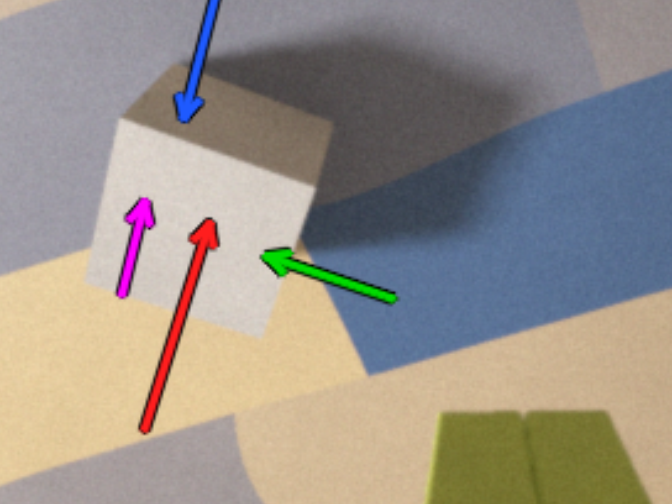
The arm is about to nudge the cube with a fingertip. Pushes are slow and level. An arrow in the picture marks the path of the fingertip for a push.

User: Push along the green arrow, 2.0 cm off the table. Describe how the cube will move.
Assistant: It slides, and turns clockwise by about 15° (seen from above).
